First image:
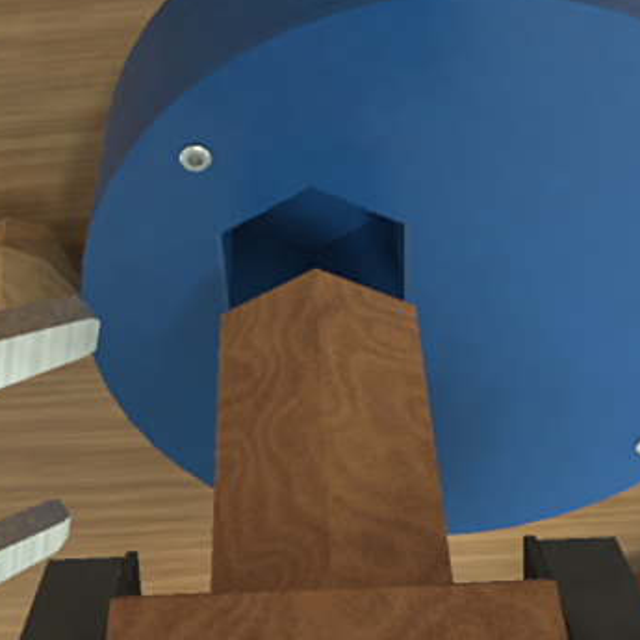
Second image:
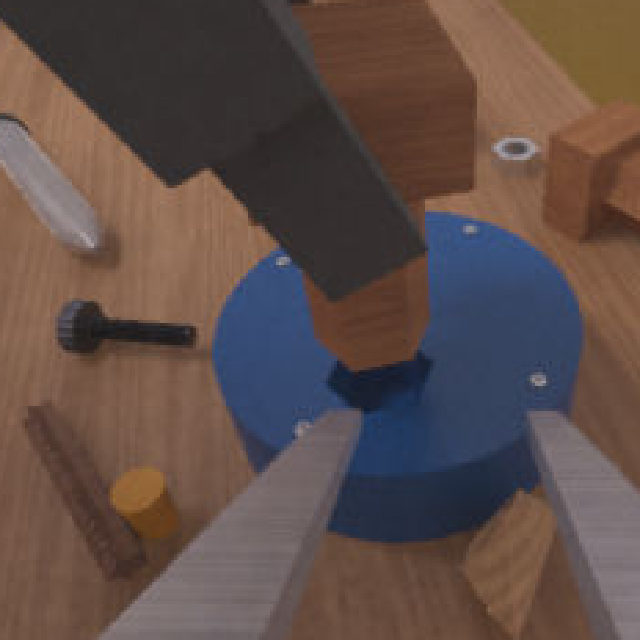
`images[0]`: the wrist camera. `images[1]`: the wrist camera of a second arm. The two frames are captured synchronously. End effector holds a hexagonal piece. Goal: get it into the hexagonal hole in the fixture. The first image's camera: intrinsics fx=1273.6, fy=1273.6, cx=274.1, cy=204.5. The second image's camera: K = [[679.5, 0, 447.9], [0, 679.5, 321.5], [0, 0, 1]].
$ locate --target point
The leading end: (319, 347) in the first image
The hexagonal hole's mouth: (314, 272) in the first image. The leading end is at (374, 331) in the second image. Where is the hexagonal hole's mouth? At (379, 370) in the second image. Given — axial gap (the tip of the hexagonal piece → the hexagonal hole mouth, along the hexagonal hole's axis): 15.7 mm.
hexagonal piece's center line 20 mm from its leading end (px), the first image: (325, 458)
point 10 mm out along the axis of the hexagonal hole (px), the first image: (317, 318)
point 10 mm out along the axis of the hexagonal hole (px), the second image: (376, 346)
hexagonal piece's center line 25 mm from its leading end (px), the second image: (364, 258)
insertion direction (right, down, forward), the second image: [0.02, 0.71, 0.71]
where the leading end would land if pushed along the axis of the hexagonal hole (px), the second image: (379, 370)
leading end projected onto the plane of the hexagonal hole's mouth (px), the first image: (315, 272)
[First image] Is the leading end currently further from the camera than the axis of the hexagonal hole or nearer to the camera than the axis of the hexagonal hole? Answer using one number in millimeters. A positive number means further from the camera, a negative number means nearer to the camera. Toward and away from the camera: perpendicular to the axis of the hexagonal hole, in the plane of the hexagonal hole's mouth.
0
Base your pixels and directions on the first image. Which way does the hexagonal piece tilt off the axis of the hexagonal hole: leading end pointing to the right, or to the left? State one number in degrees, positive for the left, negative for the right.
0
